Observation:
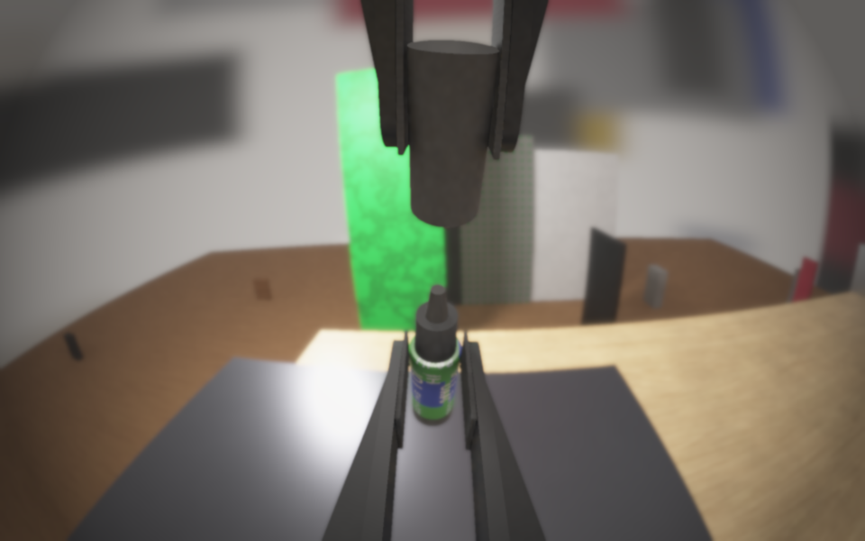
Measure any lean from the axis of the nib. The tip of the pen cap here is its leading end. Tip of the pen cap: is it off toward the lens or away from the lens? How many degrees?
Away from the lens, 8°
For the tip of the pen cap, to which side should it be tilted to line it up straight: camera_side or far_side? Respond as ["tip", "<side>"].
["tip", "camera_side"]
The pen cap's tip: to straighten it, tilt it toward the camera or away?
Toward, by 8°.
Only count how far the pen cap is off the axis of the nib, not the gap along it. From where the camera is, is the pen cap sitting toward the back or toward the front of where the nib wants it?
back
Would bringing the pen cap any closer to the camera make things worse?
No
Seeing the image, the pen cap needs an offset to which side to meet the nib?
The left
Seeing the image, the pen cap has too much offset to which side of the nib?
The right
